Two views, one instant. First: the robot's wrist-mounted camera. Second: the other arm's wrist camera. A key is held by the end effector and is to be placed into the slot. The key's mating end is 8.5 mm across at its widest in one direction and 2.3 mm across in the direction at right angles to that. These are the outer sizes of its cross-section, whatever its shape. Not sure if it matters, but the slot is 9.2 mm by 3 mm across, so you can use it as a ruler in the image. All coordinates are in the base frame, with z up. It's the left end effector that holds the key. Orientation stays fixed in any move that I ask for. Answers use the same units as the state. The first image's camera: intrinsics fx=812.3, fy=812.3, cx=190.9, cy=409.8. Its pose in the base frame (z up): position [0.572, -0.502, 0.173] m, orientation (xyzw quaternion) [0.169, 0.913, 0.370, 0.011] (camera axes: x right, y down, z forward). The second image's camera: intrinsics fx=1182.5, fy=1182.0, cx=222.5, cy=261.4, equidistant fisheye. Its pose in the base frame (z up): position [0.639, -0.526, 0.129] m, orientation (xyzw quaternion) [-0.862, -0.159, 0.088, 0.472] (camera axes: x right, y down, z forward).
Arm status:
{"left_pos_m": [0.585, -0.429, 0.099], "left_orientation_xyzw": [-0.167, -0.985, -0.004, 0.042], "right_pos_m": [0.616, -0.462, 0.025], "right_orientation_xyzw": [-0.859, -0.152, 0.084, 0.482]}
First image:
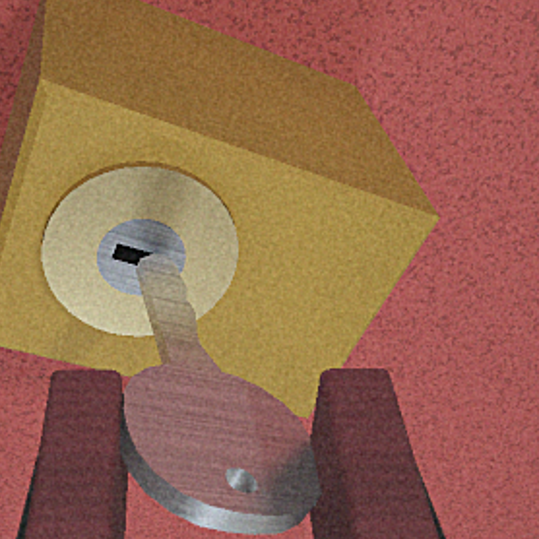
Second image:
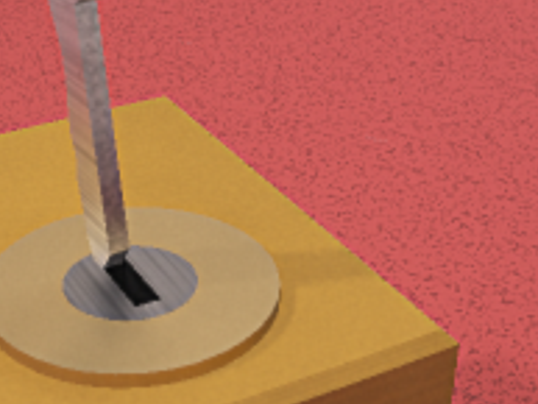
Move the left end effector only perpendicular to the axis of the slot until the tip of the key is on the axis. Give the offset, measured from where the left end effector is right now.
[0.003, -0.001, 0.000]
